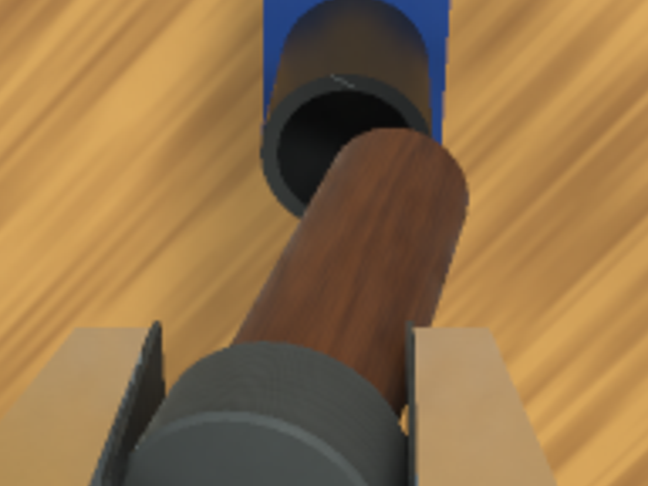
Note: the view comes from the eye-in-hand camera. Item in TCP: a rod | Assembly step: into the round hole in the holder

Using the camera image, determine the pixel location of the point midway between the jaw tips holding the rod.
(285, 372)

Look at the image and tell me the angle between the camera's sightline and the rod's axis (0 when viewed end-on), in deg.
27°

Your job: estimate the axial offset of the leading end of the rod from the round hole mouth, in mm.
9.4 mm

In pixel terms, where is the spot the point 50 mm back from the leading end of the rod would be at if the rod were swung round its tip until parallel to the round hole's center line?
(397, 460)

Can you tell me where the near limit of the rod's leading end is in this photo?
(400, 128)

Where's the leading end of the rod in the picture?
(397, 194)

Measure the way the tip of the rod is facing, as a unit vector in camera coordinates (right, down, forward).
[0.18, -0.35, 0.92]

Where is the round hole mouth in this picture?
(347, 155)

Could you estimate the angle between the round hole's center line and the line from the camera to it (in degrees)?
24°

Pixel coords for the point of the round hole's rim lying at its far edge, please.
(344, 218)

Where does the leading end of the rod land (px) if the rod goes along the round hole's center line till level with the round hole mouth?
(397, 160)

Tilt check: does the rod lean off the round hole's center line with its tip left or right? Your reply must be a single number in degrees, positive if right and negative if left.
10

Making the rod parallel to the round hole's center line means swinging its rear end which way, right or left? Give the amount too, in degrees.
right, 10°
